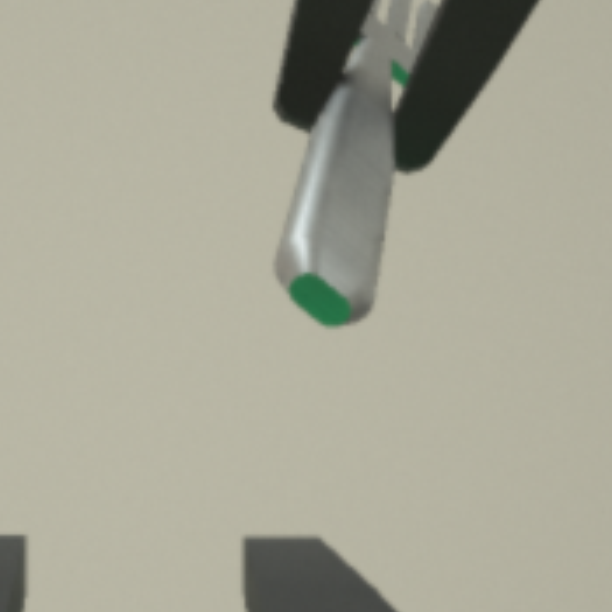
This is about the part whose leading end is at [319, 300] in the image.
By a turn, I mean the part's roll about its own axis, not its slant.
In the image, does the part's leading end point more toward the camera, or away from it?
Toward
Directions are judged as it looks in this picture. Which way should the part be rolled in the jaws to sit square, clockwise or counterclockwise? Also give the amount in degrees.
Counterclockwise, 18°
